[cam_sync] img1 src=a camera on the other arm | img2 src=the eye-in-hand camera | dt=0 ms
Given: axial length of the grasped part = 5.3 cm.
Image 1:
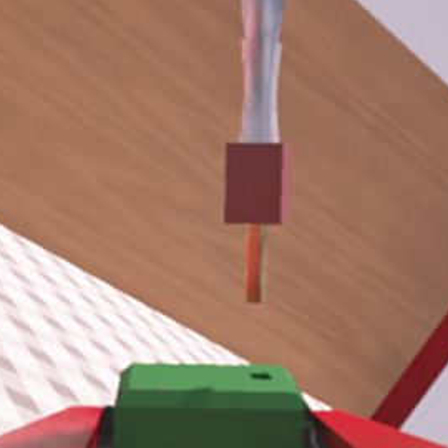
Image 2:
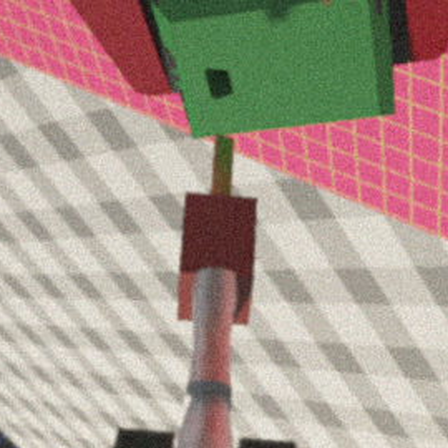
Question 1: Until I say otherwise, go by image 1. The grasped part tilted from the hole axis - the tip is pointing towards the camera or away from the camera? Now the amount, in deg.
Away, 0.2 deg
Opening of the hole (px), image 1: [260, 376]
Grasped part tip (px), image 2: [223, 147]
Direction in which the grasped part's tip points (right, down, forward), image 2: [0.04, -0.88, 0.47]
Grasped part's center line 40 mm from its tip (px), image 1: [262, 9]

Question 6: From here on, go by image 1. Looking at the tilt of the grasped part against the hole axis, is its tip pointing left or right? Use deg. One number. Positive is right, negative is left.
0.3
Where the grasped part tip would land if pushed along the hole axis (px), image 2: [228, 81]
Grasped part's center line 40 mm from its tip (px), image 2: [205, 446]
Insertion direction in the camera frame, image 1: [-0.02, 0.99, 0.13]

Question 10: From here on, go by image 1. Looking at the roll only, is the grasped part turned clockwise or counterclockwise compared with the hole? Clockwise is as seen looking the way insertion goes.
Clockwise
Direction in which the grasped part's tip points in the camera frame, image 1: [-0.01, 0.99, 0.13]
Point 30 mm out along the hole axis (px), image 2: [204, 280]
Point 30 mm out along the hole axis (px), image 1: [267, 163]
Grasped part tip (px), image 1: [255, 301]

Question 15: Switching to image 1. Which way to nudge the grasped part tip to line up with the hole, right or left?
Right

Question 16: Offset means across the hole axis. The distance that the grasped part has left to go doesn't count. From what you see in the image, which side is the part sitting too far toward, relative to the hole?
The left
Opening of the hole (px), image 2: [219, 83]
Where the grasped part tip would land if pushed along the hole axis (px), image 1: [252, 376]

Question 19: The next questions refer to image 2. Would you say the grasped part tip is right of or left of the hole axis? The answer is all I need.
Right

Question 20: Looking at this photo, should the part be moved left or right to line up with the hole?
It should be moved left.
